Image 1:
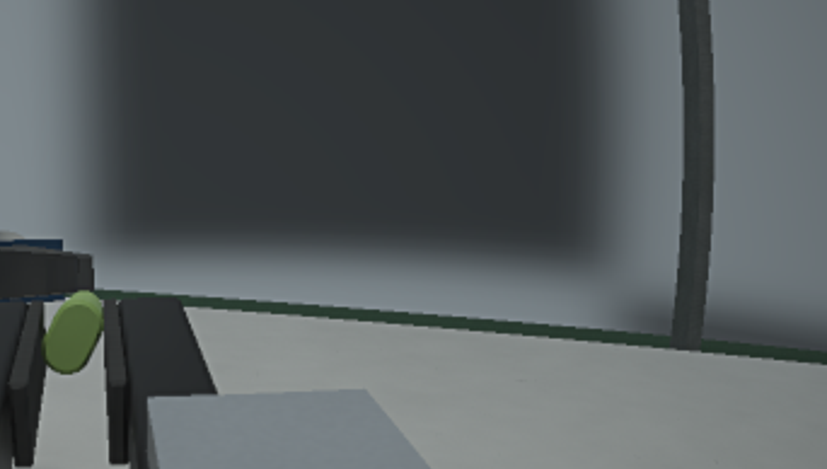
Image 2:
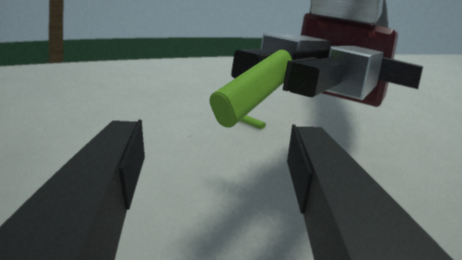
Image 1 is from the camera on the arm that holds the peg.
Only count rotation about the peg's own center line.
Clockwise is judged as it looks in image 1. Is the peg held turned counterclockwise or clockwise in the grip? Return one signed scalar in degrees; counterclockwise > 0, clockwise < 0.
-27.8

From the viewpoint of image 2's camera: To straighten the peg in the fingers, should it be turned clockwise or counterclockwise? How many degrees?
Clockwise, 27.8°

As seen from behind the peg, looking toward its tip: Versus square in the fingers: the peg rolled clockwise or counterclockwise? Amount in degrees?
Clockwise, 27.8°
